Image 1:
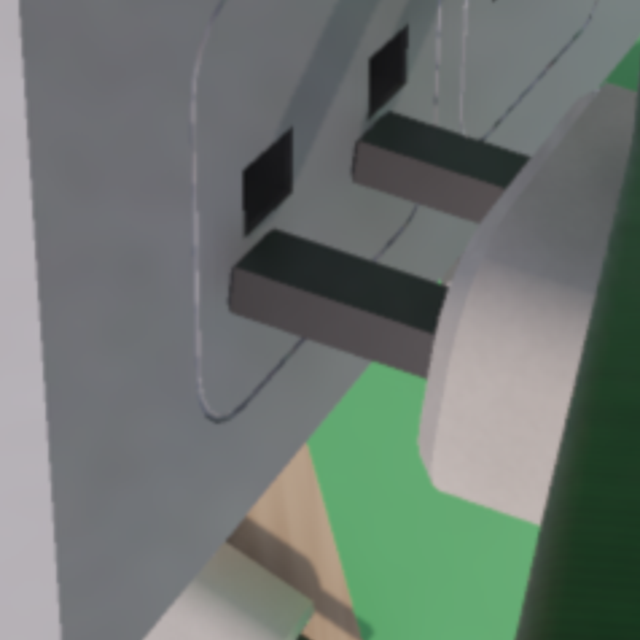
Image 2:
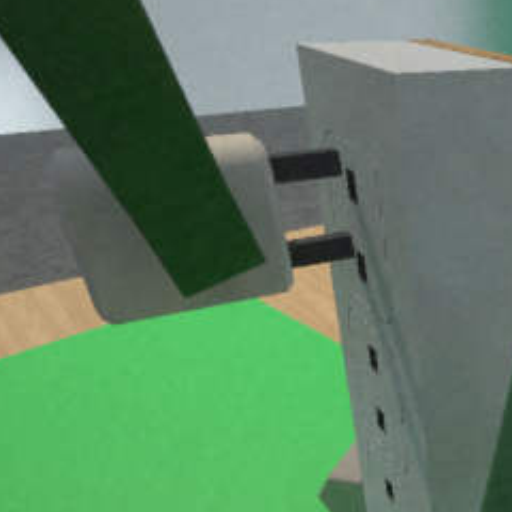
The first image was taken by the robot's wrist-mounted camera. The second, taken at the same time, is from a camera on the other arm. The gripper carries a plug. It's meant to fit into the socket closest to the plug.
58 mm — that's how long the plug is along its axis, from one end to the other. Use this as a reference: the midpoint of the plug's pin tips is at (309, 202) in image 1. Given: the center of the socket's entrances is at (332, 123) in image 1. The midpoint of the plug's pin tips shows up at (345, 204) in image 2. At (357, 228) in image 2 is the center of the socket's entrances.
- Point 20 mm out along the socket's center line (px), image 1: (566, 175)
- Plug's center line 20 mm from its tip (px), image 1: (545, 280)
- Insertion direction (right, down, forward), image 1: [-0.96, -0.21, 0.18]
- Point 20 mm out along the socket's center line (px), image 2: (276, 242)
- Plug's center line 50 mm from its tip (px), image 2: (119, 235)
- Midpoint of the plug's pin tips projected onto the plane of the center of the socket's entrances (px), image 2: (348, 203)
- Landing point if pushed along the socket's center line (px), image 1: (302, 200)

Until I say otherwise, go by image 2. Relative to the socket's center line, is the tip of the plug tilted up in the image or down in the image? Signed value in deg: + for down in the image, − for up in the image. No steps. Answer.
1

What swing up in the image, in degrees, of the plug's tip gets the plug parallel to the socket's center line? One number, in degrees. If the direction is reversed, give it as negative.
1

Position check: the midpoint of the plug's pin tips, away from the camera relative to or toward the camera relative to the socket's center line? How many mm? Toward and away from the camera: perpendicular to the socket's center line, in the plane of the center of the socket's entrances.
Away, 2.5 mm

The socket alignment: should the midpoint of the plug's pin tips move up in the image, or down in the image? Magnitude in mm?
Down, 6.4 mm

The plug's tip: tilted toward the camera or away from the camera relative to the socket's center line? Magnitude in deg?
Toward, 7 degrees
